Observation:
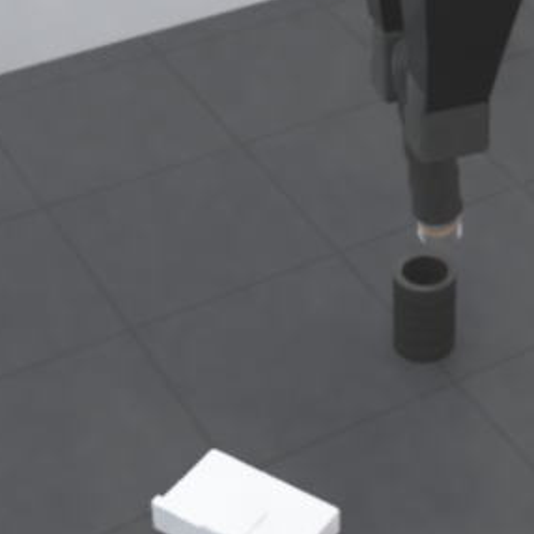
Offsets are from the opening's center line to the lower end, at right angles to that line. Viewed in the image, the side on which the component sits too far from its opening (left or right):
Right

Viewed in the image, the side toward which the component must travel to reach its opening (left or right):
Left

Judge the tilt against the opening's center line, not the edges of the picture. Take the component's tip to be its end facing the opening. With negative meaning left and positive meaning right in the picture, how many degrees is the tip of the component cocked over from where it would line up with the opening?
5°

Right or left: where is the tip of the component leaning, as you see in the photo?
right

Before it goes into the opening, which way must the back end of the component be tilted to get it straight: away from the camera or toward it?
The back end must be tilted 12° away from the camera.

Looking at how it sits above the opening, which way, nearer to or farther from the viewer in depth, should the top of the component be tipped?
Away from the viewer

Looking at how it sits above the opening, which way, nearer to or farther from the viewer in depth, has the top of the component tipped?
Toward the viewer

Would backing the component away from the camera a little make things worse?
Yes
